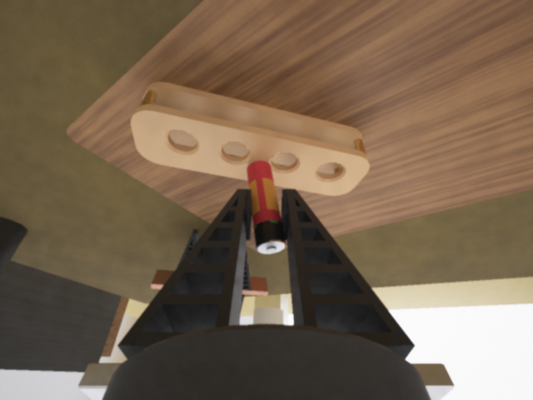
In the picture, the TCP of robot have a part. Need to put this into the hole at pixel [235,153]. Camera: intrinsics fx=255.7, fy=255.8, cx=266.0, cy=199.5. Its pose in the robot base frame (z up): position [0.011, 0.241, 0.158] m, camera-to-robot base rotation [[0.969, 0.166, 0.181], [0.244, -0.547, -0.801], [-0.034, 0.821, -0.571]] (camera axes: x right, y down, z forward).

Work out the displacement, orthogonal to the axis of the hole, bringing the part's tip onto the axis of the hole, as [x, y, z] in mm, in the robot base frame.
[-15.1, 6.9, 0.0]
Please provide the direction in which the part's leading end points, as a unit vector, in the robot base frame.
[-0.16, -0.04, -0.99]
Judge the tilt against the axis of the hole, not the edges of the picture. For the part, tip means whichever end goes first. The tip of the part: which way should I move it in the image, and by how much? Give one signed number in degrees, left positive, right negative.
-10°
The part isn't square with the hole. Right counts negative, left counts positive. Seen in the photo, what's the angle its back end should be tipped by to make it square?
10°
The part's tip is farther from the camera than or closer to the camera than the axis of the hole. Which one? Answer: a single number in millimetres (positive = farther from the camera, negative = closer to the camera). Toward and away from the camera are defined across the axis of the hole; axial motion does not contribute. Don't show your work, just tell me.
8.6
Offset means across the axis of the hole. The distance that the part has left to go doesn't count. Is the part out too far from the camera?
Yes
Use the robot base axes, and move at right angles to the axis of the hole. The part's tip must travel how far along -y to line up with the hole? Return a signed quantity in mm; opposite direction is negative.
-6.9
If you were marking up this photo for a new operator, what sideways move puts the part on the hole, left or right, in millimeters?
Left, 14.2 mm
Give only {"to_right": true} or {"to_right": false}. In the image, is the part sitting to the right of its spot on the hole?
{"to_right": true}
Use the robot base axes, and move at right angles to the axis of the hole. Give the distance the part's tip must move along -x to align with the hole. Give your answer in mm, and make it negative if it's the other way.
15.1
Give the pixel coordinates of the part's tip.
(258, 168)
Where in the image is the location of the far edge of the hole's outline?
(234, 163)
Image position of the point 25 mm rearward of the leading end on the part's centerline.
(264, 204)
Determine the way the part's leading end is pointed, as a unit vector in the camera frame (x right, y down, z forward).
[-0.13, -0.81, 0.57]
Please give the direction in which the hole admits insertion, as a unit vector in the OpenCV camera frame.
[0.03, -0.82, 0.57]
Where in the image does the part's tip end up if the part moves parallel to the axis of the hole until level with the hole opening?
(258, 167)
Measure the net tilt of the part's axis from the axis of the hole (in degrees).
10
